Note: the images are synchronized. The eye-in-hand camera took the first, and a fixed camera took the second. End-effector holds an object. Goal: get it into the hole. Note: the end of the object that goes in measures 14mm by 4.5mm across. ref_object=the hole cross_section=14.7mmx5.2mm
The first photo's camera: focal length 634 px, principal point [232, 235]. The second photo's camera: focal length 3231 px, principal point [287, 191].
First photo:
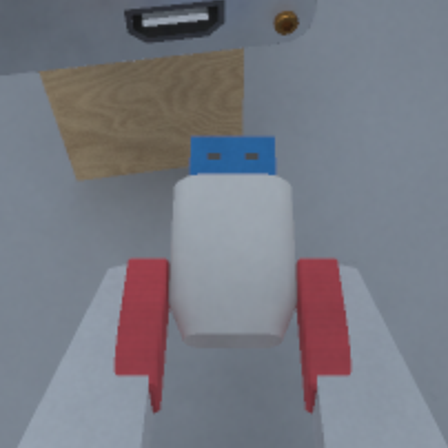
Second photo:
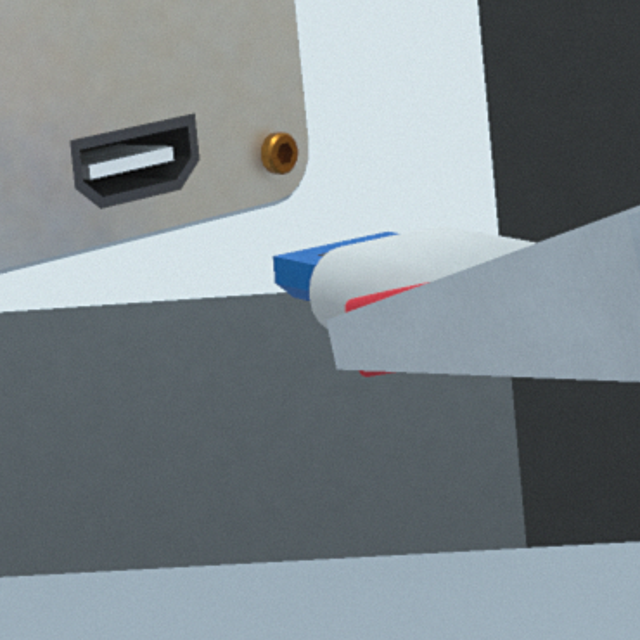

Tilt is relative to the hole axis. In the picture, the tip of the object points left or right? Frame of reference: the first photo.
right

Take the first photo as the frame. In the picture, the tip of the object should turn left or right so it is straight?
left

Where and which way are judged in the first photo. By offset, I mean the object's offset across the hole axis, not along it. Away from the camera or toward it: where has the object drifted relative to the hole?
Away from it

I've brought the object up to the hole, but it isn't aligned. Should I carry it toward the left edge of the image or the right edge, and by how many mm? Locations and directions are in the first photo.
The left edge, 5.6 mm
